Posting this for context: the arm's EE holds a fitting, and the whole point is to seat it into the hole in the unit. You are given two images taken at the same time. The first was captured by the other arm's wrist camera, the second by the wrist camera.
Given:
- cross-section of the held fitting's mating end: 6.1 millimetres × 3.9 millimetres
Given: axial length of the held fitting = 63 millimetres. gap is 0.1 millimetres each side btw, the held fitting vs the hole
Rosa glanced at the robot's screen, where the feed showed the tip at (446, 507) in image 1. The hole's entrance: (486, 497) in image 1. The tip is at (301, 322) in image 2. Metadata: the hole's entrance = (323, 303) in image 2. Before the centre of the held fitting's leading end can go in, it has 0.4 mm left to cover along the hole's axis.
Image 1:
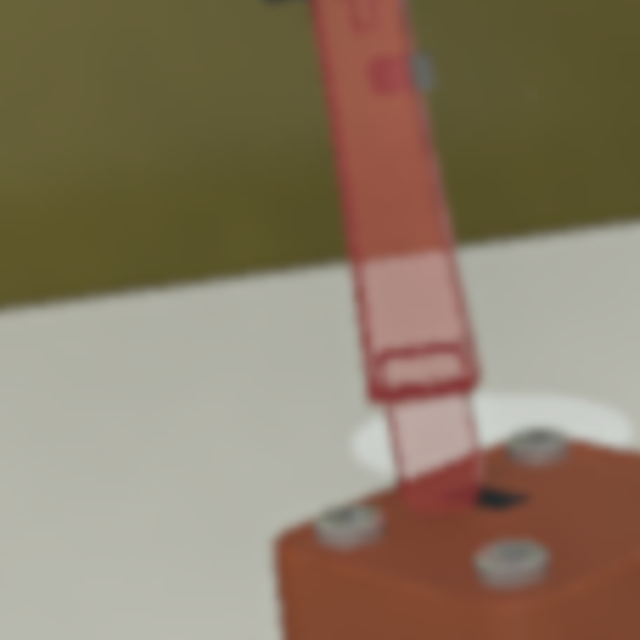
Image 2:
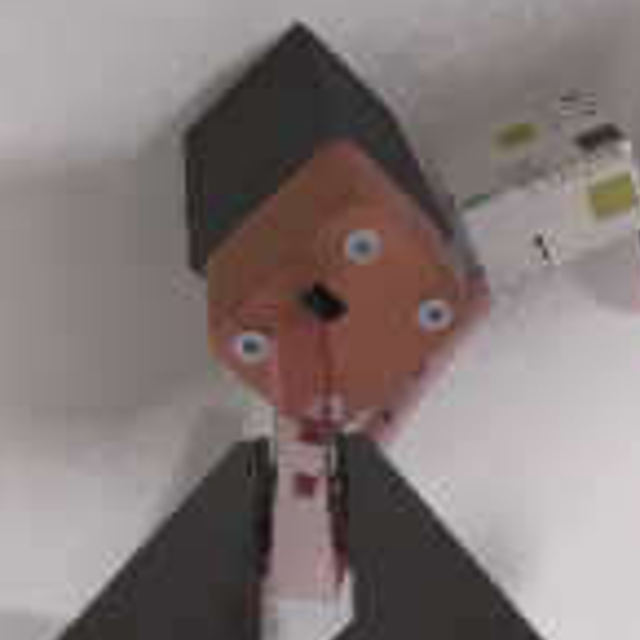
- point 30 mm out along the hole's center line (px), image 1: (458, 106)
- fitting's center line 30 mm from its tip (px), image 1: (377, 110)
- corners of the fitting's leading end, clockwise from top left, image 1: (420, 505), (476, 498), (472, 509), (416, 515)
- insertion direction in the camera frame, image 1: [0.01, 0.92, 0.39]
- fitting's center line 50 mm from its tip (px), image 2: (303, 507)
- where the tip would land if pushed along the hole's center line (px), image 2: (301, 320)
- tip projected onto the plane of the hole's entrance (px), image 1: (447, 512)
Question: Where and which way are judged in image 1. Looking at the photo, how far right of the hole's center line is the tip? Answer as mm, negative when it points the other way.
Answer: -3.0
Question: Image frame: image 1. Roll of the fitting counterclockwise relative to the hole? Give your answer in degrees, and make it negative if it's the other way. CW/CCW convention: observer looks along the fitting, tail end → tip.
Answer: +35
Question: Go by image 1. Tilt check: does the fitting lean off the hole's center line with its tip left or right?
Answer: right
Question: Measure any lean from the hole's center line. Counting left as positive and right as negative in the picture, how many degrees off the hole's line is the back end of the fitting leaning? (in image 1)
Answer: 5°
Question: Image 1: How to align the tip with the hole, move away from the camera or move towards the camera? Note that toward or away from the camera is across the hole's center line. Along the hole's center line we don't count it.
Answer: away
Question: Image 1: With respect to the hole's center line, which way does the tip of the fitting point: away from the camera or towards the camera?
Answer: towards
